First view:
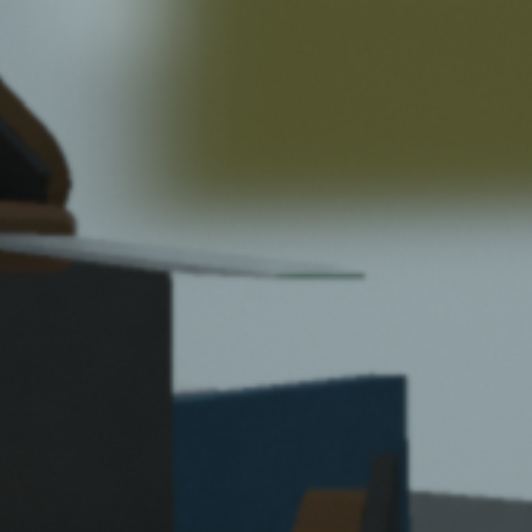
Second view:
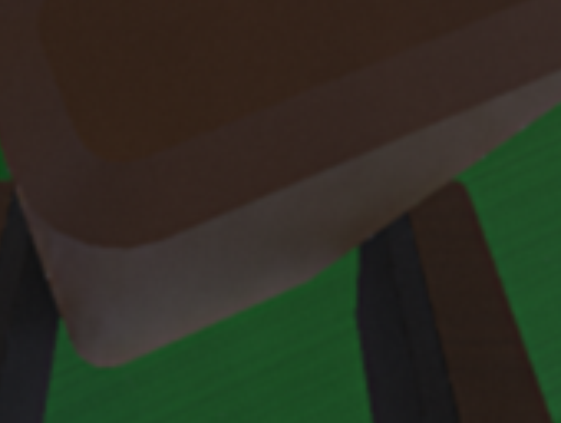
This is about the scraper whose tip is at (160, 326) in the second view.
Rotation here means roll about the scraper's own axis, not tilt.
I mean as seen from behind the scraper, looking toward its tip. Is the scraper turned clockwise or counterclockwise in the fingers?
Counterclockwise
